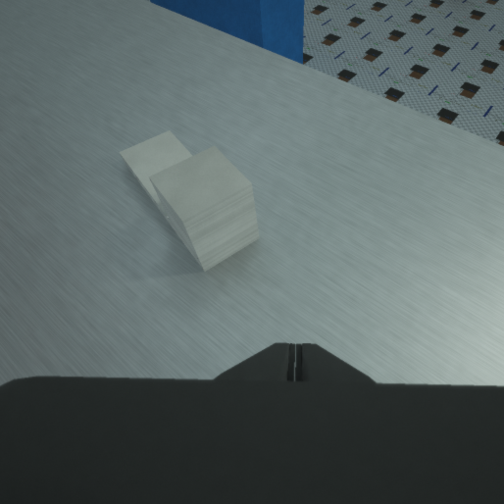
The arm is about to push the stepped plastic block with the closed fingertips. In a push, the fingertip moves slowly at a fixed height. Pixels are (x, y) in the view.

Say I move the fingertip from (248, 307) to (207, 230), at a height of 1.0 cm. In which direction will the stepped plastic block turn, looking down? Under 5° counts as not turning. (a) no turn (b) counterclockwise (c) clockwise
a

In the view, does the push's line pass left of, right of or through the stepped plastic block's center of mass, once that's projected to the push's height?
Through it

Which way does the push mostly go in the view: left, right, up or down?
up
